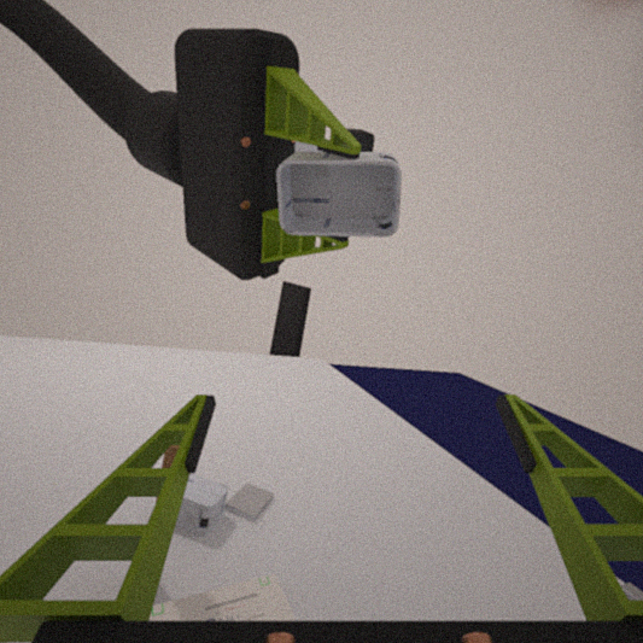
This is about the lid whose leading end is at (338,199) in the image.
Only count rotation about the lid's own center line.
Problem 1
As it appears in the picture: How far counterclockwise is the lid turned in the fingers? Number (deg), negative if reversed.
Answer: 6.3
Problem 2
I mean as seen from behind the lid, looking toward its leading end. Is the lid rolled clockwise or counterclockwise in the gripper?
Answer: Clockwise
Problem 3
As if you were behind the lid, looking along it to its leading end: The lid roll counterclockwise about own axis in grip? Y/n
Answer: No
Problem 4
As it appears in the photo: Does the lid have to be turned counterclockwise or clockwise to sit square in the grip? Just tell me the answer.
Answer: Clockwise
